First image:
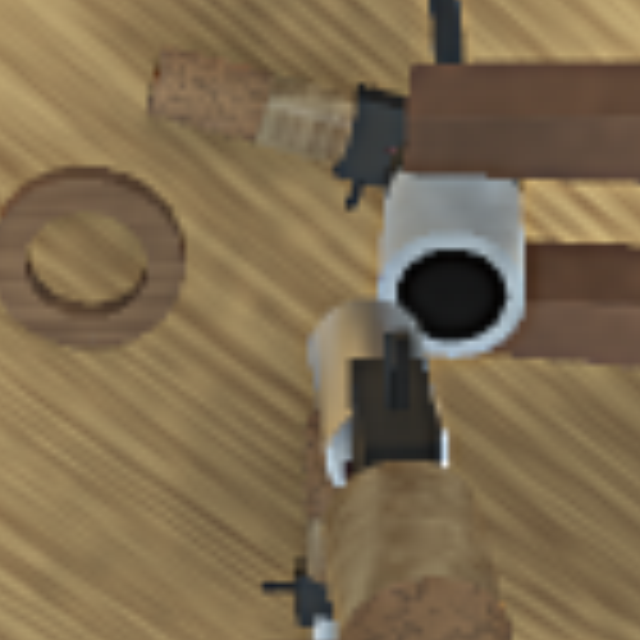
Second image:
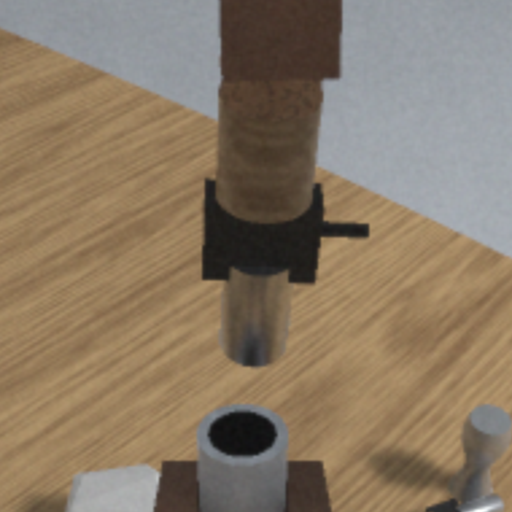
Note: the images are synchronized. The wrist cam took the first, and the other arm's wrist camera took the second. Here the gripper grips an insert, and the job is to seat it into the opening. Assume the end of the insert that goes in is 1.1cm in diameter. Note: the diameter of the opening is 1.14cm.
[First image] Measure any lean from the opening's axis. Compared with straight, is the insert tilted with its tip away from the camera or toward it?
It's tilted with its tip away from the camera.

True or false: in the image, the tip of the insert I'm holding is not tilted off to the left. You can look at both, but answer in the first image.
False

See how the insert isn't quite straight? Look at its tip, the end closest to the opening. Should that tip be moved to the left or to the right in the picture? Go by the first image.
Right

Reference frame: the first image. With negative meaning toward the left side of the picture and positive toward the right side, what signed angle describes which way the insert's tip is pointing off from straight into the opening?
-8°

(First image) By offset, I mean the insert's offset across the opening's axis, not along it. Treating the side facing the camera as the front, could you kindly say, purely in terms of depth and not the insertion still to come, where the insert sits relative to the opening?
In front of it

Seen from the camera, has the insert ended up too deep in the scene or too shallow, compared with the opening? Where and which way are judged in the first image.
Too shallow

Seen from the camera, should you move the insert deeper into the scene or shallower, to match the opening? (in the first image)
Deeper

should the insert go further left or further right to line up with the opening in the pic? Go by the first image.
further right
